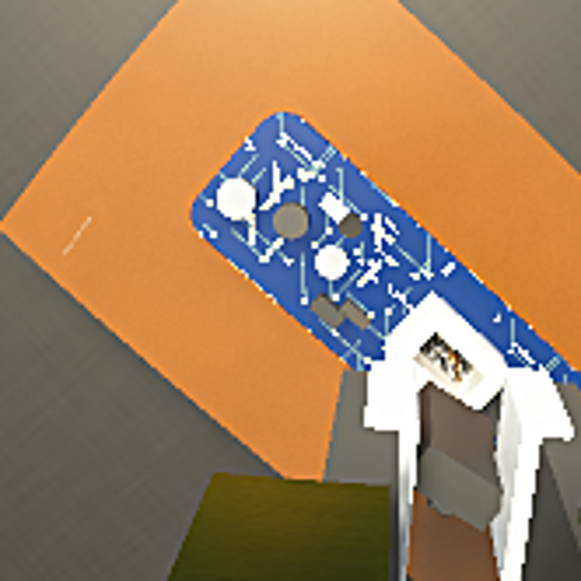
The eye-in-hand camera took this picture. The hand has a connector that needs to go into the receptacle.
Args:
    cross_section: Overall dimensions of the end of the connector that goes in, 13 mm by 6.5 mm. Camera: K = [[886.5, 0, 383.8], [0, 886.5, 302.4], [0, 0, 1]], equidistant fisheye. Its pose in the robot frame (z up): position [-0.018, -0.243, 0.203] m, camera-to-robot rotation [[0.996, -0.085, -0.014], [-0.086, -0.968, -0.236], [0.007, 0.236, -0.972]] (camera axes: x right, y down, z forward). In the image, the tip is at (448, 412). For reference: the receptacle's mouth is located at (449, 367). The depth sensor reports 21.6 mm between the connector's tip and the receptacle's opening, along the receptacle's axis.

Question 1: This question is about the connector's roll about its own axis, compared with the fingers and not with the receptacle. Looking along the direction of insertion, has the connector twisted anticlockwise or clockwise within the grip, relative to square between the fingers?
clockwise

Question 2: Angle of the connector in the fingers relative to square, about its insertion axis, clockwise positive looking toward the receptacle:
+31°

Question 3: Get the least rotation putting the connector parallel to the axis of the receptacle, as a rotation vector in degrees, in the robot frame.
[-2, 2, 0]
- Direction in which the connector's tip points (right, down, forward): [0.02, -0.27, 0.96]

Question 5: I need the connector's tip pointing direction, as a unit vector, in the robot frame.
[0.03, 0.03, -1.00]

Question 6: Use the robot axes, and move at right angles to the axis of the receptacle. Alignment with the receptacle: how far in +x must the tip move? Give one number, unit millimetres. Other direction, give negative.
2

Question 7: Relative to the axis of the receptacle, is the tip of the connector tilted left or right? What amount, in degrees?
Right, 2°

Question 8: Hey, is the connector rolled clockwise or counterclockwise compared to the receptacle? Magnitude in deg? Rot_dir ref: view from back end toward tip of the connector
Counterclockwise, 8°
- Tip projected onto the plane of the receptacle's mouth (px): (439, 373)

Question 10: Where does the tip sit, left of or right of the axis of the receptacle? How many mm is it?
Left, 2 mm

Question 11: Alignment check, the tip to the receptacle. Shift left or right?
Right
